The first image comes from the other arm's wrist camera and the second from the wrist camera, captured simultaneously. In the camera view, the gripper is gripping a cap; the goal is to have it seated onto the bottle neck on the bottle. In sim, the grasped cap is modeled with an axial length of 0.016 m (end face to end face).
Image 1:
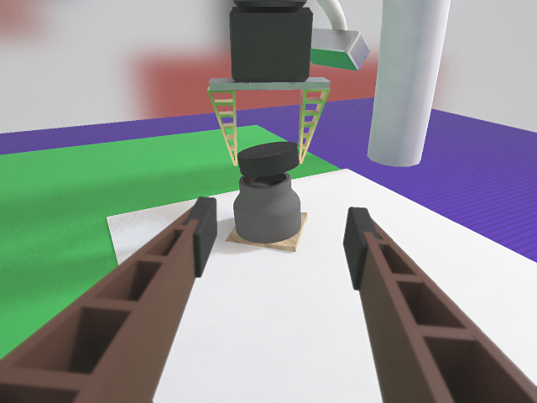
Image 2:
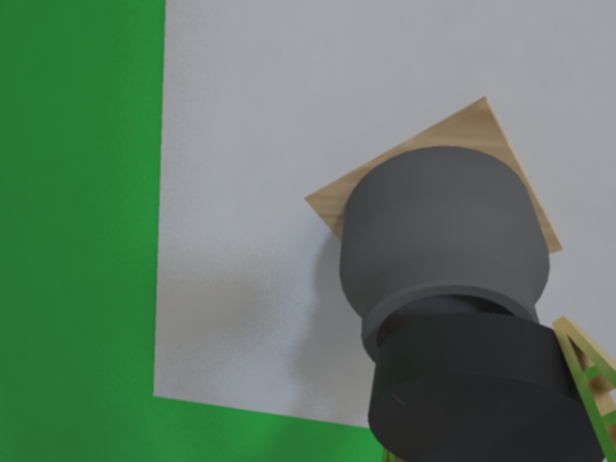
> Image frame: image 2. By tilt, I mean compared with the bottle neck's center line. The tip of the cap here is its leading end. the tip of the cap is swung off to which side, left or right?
right
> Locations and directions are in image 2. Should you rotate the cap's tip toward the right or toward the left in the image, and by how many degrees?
Toward the left, 7°
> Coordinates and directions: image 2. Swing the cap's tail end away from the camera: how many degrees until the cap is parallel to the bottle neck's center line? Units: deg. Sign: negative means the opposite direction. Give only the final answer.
0
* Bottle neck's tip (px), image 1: (264, 178)
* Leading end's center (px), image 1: (269, 167)
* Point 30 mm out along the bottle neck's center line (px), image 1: (262, 145)
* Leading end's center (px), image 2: (479, 377)
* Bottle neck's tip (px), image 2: (448, 341)
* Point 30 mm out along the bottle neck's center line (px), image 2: (461, 452)
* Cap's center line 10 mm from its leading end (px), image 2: (480, 414)
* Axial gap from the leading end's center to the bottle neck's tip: 11.2 mm
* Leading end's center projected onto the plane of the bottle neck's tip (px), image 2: (473, 340)
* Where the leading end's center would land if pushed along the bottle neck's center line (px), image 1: (270, 179)
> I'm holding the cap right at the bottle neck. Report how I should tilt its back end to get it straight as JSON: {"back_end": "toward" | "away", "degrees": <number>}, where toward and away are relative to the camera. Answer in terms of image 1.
{"back_end": "toward", "degrees": 4}
